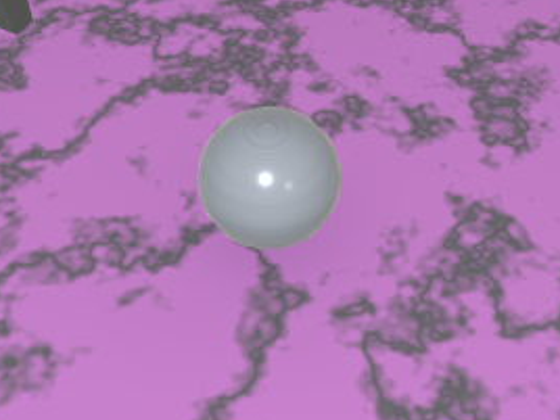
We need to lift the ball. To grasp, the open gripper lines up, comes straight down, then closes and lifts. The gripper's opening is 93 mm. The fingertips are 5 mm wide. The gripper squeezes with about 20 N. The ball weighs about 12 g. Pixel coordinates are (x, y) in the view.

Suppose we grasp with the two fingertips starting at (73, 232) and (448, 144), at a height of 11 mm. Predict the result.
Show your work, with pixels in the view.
Way in: clear.
The fingers overlap it by 22 mm from their tips.
Width at the pads: 33 mm
Once gripped, the pads press on it head-on.
Weight: about 12 g
Center of mass: (269, 177), 2 mm horizontally from the middle of where it's gripped
The pads can hold that.
Answer: It's held firmly, and lifts cleanly.
